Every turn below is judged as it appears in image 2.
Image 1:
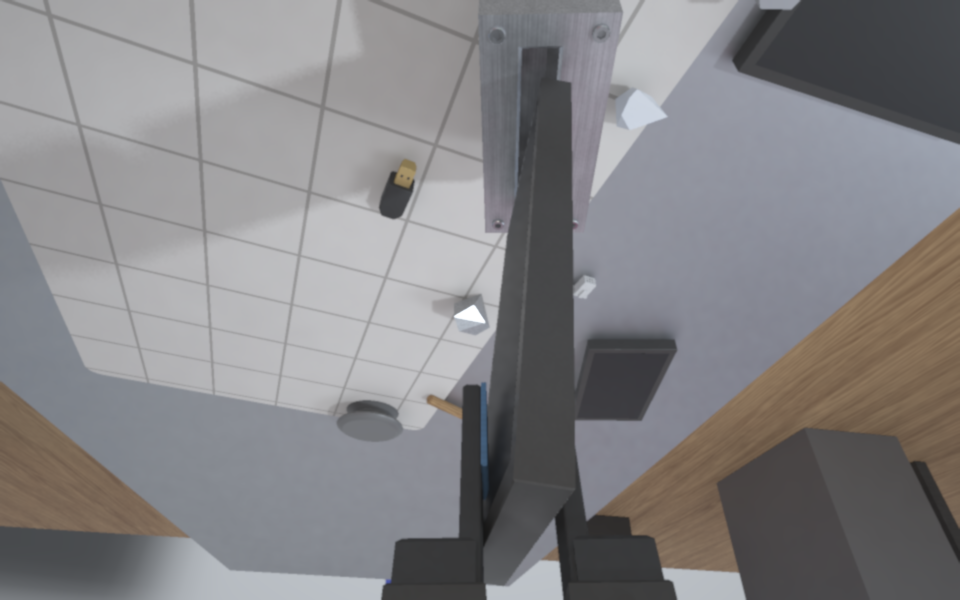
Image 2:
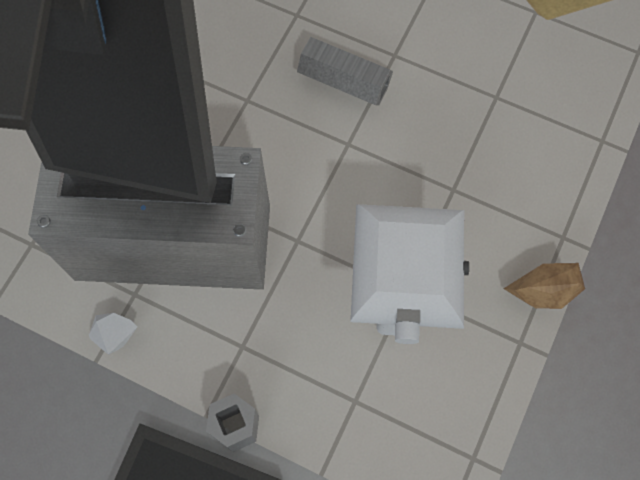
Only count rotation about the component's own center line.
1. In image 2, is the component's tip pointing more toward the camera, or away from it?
Away
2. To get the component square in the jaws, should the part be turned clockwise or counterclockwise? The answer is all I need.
Counterclockwise
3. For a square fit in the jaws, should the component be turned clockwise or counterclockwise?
Counterclockwise
